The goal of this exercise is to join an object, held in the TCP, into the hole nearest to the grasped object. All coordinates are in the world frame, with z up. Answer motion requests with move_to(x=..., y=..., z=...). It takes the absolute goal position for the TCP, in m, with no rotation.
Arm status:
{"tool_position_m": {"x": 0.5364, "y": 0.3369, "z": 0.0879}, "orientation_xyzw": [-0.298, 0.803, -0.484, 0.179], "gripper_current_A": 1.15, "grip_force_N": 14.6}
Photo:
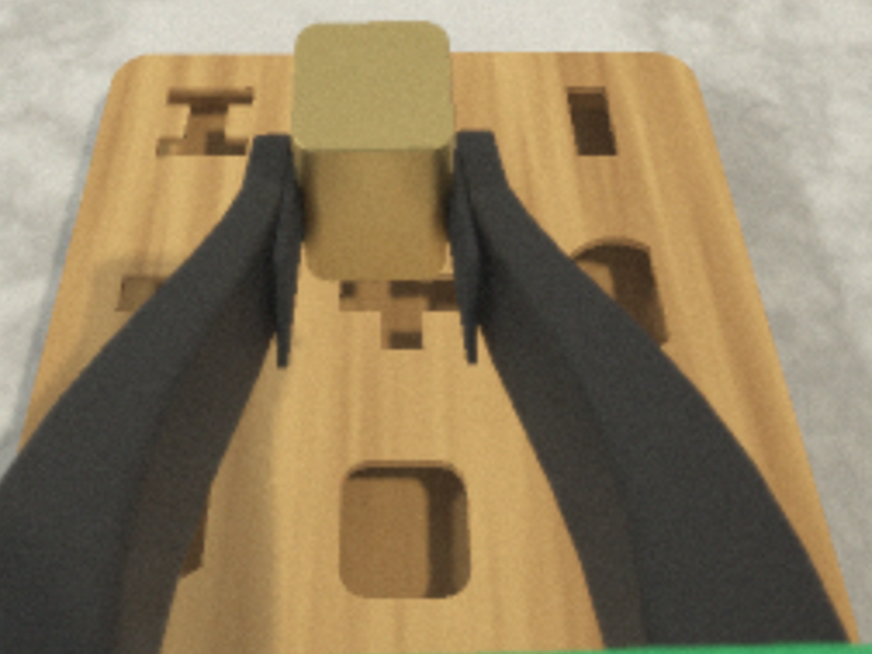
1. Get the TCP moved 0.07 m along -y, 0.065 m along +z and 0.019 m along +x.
move_to(x=0.5554, y=0.2669, z=0.1529)
